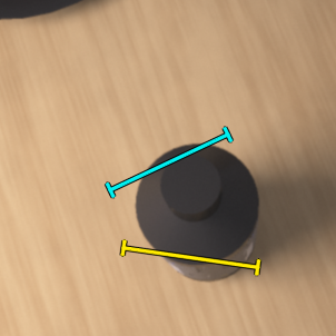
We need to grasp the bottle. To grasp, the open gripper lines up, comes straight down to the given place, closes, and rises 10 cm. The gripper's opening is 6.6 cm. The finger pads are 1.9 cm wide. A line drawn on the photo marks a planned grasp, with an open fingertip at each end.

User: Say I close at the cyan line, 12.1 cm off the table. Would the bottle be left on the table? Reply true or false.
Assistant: true
